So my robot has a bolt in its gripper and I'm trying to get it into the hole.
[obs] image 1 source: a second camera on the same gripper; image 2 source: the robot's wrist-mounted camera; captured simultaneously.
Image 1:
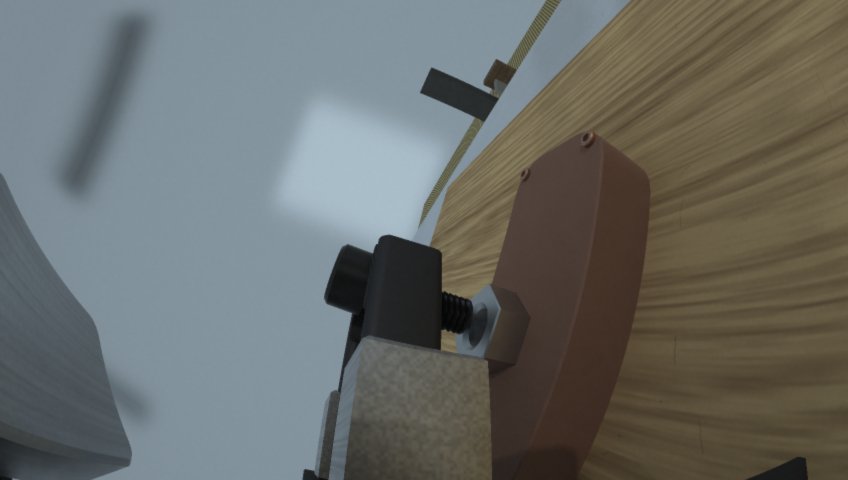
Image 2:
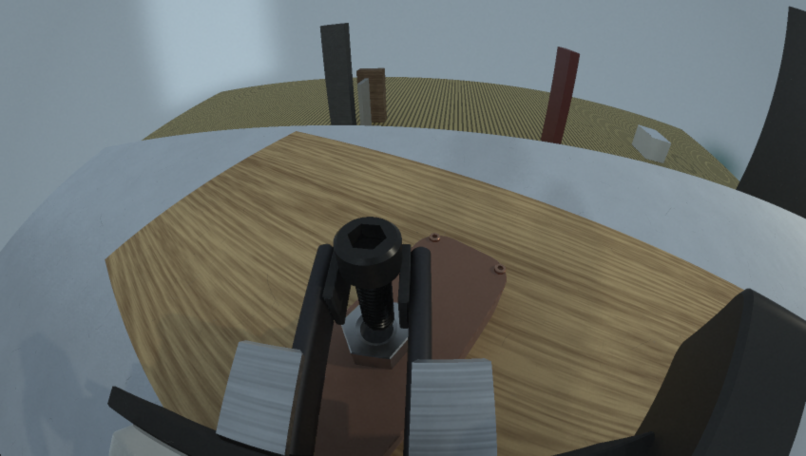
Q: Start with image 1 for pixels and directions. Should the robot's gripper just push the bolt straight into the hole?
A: No. Shift the bolt 1.5 mm toward the bottom of the picture. Then slide it straight in.
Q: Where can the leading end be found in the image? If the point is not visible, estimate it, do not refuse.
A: [464, 317]
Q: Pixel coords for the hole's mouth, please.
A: [474, 326]
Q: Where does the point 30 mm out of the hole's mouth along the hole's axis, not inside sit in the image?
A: [365, 290]
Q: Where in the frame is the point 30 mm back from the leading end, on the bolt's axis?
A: [353, 279]
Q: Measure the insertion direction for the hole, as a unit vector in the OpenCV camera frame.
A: [0.92, 0.35, 0.18]
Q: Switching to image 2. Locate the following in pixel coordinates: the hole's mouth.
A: [376, 326]
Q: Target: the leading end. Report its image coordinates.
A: [378, 318]
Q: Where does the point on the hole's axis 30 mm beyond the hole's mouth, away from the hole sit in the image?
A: [365, 266]
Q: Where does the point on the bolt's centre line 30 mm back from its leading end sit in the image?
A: [368, 252]
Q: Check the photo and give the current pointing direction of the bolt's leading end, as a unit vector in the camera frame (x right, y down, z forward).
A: [0.01, 0.76, 0.65]
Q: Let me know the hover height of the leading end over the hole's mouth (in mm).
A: 3.6 mm
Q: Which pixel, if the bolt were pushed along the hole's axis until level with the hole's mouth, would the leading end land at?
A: [379, 323]
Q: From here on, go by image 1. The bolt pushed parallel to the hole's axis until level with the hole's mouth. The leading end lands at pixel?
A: [476, 320]
